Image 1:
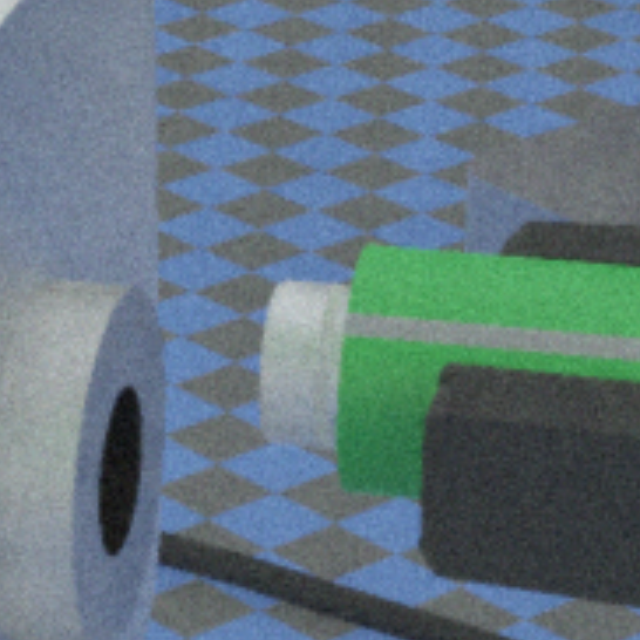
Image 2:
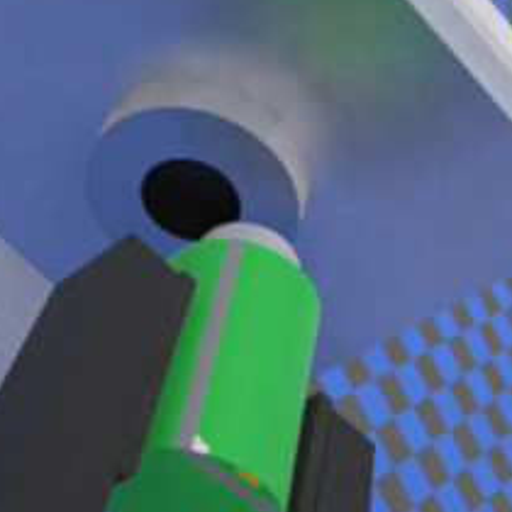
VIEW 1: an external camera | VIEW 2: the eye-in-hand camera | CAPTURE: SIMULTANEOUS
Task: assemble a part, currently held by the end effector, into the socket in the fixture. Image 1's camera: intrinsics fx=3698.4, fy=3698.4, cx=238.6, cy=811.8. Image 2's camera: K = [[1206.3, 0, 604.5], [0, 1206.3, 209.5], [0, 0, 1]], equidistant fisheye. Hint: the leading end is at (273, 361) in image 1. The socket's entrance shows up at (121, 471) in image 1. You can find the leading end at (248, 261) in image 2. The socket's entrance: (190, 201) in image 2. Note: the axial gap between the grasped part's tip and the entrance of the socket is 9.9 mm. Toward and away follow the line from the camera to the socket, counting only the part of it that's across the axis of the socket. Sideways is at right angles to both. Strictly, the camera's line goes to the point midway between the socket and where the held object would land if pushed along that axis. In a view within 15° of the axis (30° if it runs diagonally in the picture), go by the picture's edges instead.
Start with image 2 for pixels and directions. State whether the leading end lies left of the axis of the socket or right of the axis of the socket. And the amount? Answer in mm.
right, 8 mm
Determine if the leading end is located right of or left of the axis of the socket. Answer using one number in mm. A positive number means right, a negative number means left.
8
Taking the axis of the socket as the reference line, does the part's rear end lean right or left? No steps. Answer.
right
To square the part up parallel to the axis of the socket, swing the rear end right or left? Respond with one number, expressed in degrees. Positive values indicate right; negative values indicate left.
-2
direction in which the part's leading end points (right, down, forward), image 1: [-0.98, -0.11, 0.16]
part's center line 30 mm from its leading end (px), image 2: (194, 482)
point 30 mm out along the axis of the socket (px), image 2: (121, 389)
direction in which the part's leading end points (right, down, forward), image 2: [-0.04, -0.65, 0.76]
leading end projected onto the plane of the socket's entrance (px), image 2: (265, 205)
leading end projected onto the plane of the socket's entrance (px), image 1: (139, 348)
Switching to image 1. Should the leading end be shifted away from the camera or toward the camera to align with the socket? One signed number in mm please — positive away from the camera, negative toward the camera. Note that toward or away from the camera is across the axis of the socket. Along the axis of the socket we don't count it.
-2
